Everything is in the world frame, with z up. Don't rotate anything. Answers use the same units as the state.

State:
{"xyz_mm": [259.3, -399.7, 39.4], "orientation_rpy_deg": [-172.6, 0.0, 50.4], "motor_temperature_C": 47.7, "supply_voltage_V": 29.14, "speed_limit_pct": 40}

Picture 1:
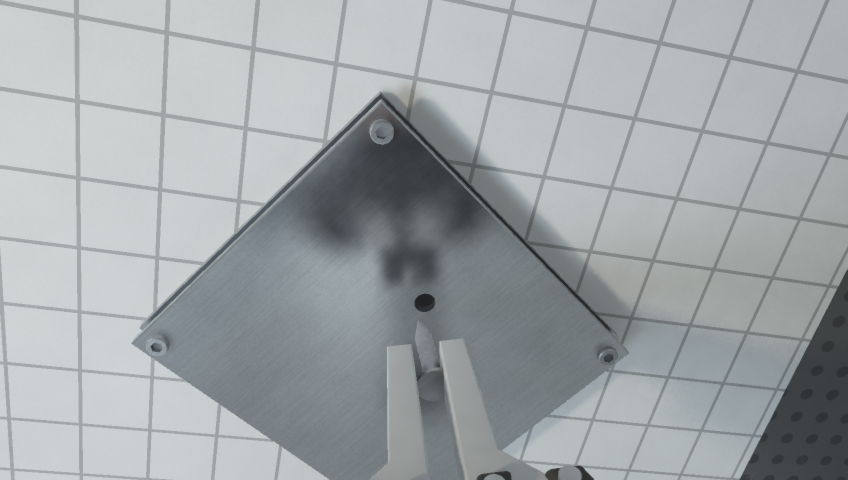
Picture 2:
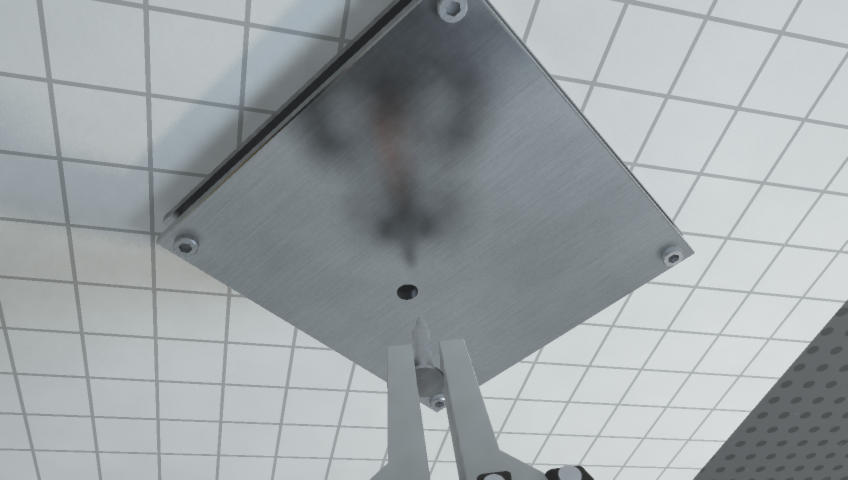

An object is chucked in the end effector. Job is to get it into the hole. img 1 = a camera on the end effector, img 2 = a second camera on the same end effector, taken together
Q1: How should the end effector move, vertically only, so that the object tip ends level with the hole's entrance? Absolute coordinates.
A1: [259.3, -399.7, 29.7]
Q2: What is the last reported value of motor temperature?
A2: 47.7 C
